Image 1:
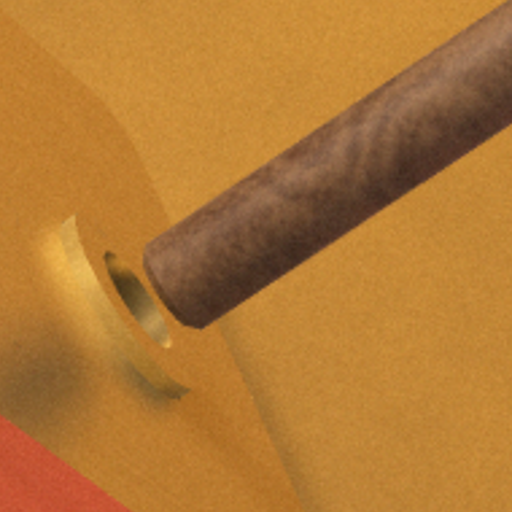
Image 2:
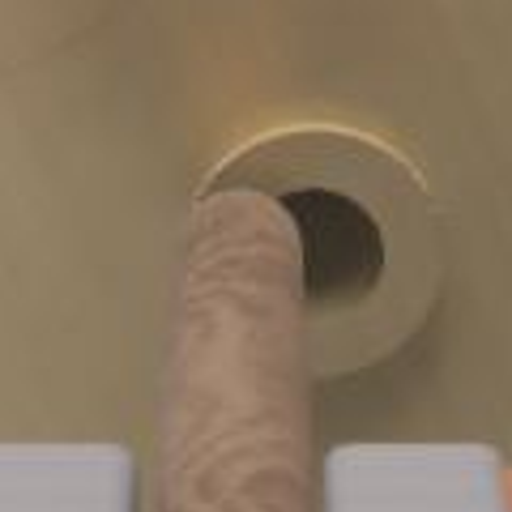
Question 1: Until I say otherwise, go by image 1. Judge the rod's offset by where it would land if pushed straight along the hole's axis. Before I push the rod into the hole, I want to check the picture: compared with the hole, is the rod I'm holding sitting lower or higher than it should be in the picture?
lower
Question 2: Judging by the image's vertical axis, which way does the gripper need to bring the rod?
Up
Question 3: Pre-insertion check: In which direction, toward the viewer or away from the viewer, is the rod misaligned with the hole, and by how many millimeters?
Toward the viewer, 5.8 mm
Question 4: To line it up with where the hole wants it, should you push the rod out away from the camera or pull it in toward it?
Push out
